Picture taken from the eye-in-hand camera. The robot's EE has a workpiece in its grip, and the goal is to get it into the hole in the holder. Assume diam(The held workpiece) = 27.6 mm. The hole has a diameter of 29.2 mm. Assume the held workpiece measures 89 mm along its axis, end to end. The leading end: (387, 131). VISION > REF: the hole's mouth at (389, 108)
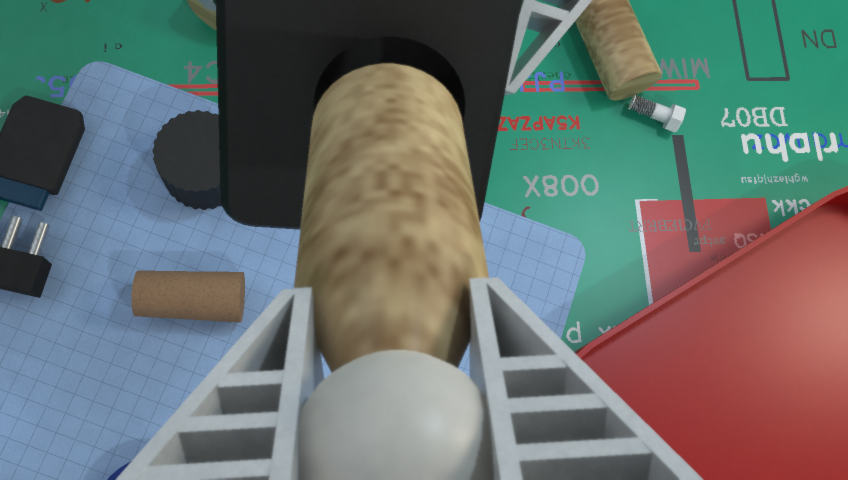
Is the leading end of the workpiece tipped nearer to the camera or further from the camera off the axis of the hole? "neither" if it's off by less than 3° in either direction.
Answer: neither
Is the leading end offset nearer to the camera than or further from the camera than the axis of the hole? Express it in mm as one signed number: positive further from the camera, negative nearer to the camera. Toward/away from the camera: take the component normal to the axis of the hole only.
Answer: 0.1
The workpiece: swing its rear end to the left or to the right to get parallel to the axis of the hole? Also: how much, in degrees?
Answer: 0°
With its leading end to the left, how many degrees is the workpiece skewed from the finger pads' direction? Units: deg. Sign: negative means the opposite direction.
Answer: 0
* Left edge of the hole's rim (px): (313, 110)
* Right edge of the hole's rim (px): (465, 106)
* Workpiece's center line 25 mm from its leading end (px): (389, 207)
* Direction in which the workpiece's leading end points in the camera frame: [-0.05, -0.59, 0.81]
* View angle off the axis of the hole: 28°
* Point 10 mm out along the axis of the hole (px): (390, 133)
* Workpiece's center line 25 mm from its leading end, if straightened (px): (389, 208)
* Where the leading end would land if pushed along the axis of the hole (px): (386, 108)
